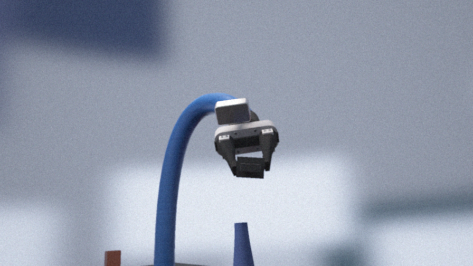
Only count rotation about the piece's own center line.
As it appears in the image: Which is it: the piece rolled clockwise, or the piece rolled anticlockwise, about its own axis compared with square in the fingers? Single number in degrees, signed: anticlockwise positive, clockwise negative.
-11.5
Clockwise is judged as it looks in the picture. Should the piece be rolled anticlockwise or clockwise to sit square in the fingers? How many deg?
11.5° anticlockwise
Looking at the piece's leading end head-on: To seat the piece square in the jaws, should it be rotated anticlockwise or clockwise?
anticlockwise
